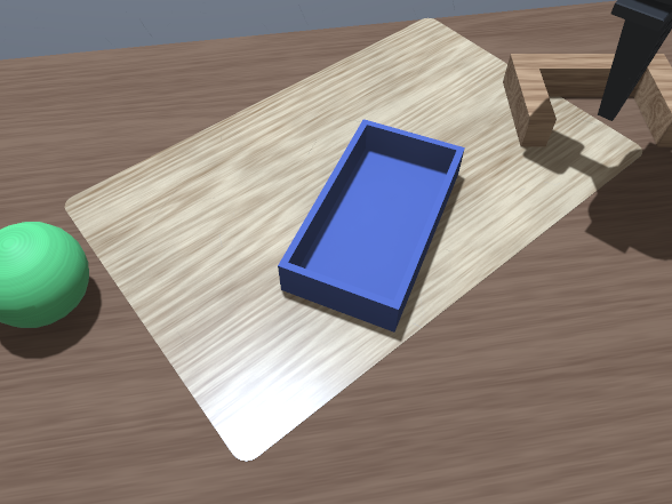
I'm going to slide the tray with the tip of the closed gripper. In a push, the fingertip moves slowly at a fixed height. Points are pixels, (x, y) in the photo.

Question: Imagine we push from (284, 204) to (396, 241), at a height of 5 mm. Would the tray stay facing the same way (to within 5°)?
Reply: No
